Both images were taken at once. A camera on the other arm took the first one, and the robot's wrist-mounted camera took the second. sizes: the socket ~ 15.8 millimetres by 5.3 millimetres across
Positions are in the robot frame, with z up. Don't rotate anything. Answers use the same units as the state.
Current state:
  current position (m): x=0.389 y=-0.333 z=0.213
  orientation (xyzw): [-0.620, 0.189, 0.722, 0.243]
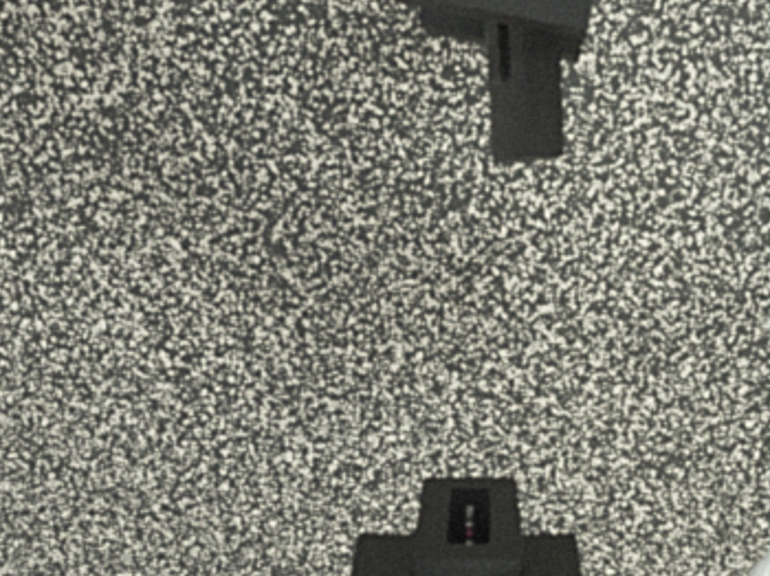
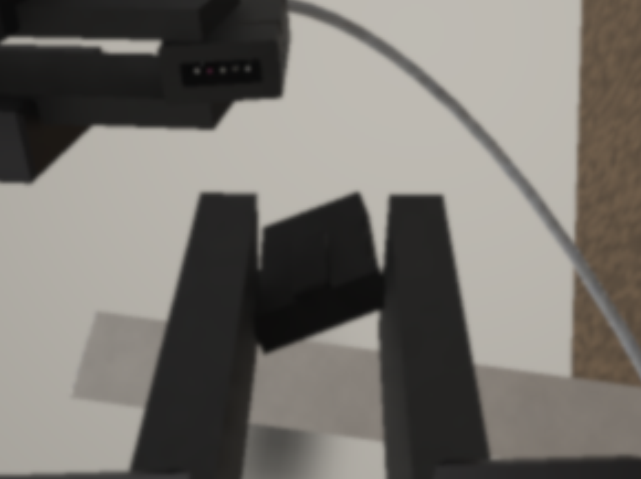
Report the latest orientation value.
[-0.620, 0.189, 0.722, 0.243]
